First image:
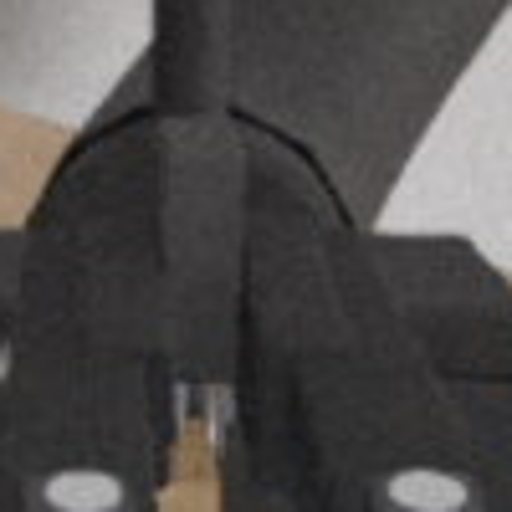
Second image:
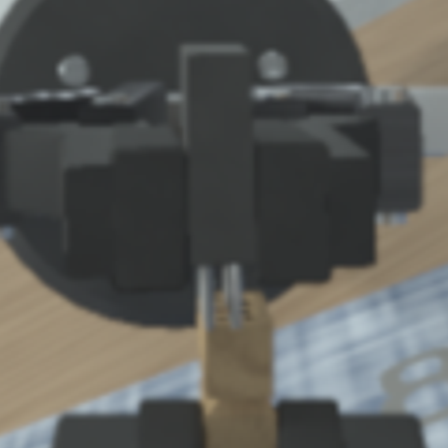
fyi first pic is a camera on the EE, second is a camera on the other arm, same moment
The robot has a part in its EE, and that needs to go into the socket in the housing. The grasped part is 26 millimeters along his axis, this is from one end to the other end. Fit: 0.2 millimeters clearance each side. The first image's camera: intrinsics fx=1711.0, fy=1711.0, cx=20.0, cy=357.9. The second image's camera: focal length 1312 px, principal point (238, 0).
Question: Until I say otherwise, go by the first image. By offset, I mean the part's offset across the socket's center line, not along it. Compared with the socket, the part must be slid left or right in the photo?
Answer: Left

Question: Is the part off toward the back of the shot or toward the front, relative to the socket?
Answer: Toward the back

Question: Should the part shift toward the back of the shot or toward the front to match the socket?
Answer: Toward the front
